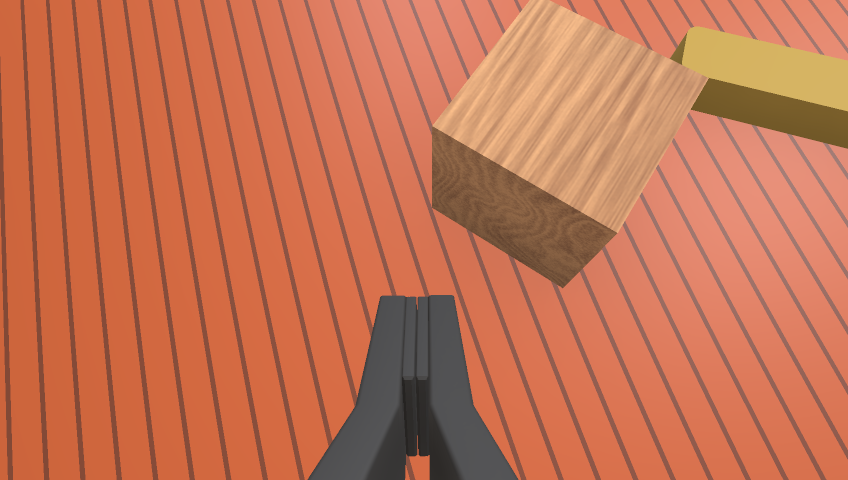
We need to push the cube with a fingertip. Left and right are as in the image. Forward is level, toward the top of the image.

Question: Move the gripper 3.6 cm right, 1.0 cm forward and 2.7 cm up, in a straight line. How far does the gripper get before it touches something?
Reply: All the way
